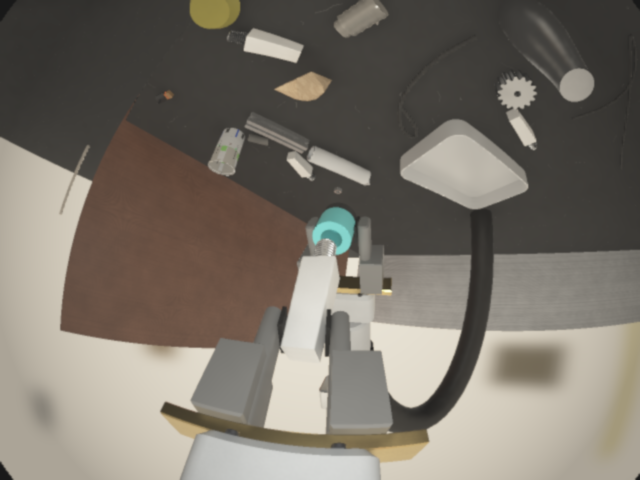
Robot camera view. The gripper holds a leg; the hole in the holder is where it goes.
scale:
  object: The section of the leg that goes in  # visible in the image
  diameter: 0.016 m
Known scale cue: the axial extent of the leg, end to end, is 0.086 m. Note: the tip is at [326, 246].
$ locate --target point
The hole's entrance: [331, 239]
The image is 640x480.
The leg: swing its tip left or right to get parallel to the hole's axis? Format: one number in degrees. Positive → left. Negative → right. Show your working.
Tip at [326, 246]
50 mm back along its center line: [313, 300]
If it were straight, that would be at [306, 295]
The difference has a component of 9.0 px right
At about 1.7 px/mm, that's 9.0 / 1.7 = 5.3 mm
Its back end leans asin(5.3 / 50) = 6° that way, so its tip points left
So: -6
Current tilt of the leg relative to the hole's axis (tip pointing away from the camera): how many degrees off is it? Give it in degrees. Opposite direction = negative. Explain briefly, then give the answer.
If it were straight, the leg would be seen about 38° from end-on
It's seen about 41° from end-on
Its back end leans 41 - 38 = 3° away from the camera, so its tip points toward the camera
So: -3
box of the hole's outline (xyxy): [320, 229, 342, 248]
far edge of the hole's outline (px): [327, 247]
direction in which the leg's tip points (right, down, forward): [0.15, -0.62, 0.77]
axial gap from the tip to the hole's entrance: 10.5 mm
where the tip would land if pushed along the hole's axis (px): [329, 238]
